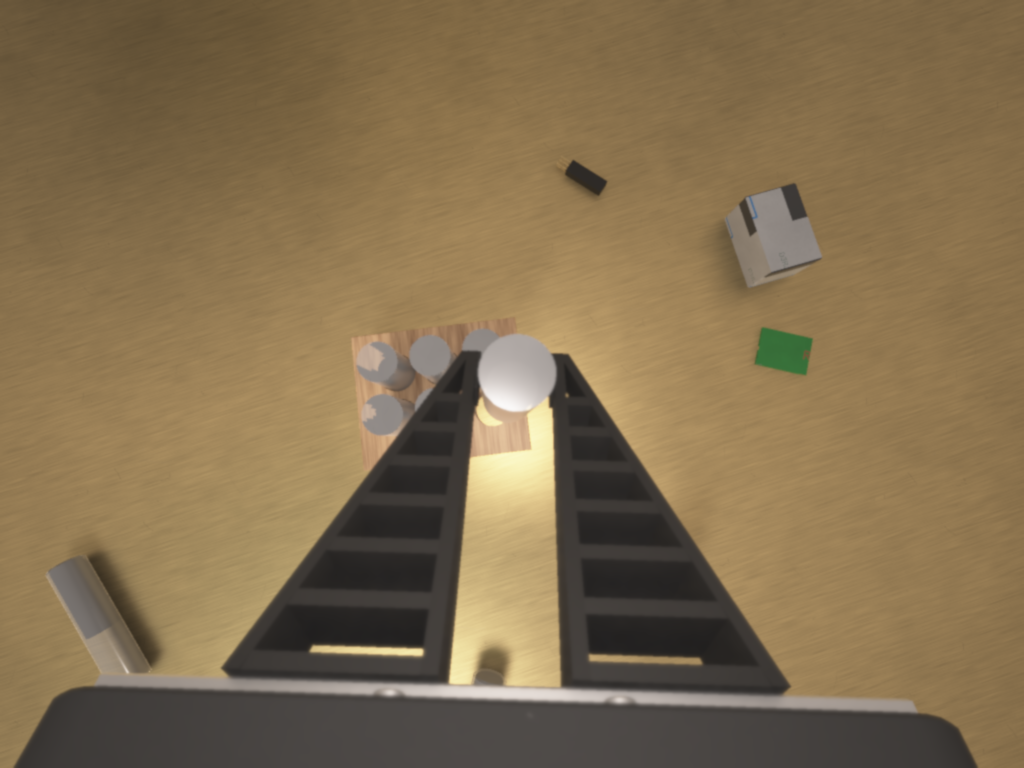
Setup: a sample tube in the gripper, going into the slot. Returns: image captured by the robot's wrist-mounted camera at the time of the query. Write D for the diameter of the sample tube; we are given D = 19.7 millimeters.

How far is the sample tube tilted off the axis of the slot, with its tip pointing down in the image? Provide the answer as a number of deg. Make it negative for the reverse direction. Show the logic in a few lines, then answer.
Tip at (507, 398)
50 mm back along its center line: (512, 384)
If it were straight, that would be at (506, 386)
The difference has a component of 1.9 px up in the image
At about 3.24 px/mm, that's 1.9 / 3.24 = 0.6 mm
Its rear end leans asin(0.6 / 50) = 1° that way, so its tip points down in the image
=> 1

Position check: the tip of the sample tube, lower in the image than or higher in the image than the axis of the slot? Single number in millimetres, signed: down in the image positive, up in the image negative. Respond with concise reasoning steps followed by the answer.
Tip at (507, 398), slot at (492, 406)
Gap along the axis ≈ 82.8 mm
Pushed straight in, it lands at (508, 409)
Its miss has a component of 2.3 px down in the image
Scale that way ≈ 1.81 px/mm
Offset = 2.3 / 1.81 = 1.3 mm
=> 1.3

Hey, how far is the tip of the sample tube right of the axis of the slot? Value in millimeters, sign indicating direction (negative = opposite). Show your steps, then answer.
Tip at (507, 398), slot at (492, 406)
Gap along the axis ≈ 82.8 mm
Pushed straight in, it lands at (508, 409)
Its miss has a component of 16.5 px right
Scale that way ≈ 1.81 px/mm
Offset = 16.5 / 1.81 = 9.1 mm
=> 9.1

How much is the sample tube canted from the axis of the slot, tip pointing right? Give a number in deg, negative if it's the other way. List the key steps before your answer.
Tip at (507, 398)
50 mm back along its center line: (512, 384)
If it were straight, that would be at (506, 386)
The difference has a component of 6.6 px right
At about 3.26 px/mm, that's 6.6 / 3.26 = 2.0 mm
Its rear end leans asin(2.0 / 50) = 2° that way, so its tip points left
=> -2
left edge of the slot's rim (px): (473, 406)
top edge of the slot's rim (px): (492, 387)
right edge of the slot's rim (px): (511, 406)
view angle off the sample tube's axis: 5 deg
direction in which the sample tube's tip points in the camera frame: [-0.04, 0.11, 0.99]
